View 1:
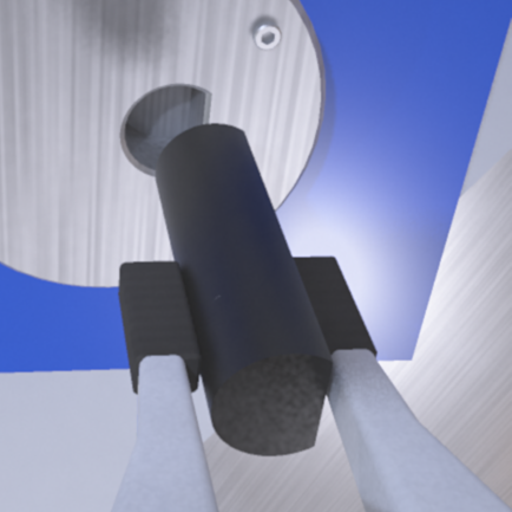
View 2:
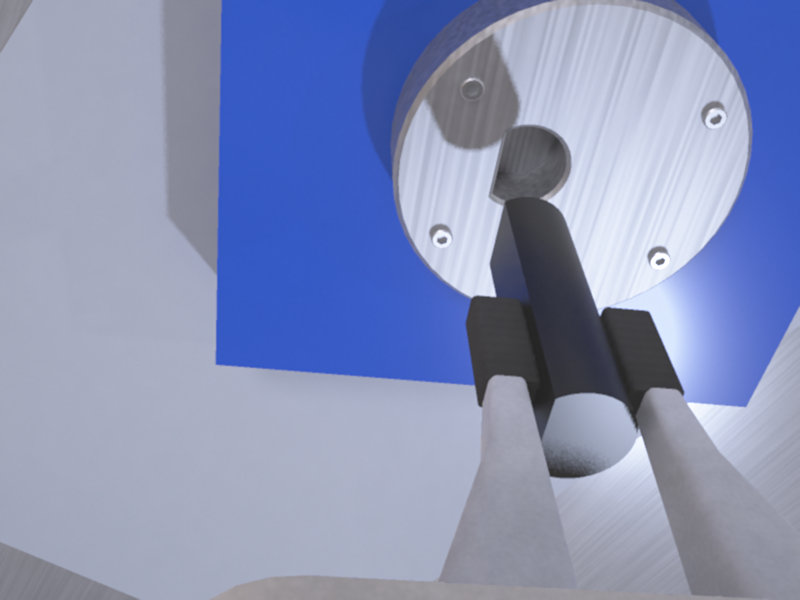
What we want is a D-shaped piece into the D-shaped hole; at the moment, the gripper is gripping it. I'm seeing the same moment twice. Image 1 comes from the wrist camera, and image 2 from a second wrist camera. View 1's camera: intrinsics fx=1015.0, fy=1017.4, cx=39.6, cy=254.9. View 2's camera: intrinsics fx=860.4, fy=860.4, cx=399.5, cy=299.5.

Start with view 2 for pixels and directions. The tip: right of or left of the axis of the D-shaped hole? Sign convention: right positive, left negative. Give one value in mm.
-4.4
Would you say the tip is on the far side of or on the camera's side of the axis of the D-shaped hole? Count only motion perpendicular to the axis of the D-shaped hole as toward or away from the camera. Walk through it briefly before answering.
View 2: tip at [522, 236], D-shaped hole at [524, 167]
View 1: tip at [208, 170], D-shaped hole at [174, 132]
Let g be the gap along the axis, d the offset away from view 2's camera, and s the offset to the right in view 2
s ≈ -4.4 mm
In view 2 it looks 12.8 mm out along the axis: 0.5 g + 0.86 d + 0.02 s = 12.8
In view 1 it looks 7.7 mm out along the axis: 0.53 g - 0.84 d + 0.14 s = 7.7
Solving: g = 20.5 mm, d = 3.1 mm
Answer: Far side
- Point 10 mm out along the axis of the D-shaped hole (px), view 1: [182, 161]
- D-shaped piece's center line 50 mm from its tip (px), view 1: [273, 377]
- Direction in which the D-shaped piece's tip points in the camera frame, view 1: [-0.04, -0.61, 0.80]
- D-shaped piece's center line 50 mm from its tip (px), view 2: [570, 412]
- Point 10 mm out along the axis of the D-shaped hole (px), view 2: [531, 191]
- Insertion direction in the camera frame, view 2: [-0.04, -0.61, 0.80]
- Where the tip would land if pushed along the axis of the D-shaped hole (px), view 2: [508, 185]
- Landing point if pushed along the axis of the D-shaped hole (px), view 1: [190, 110]
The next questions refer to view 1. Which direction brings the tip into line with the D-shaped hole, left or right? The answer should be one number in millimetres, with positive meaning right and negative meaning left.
-3.9
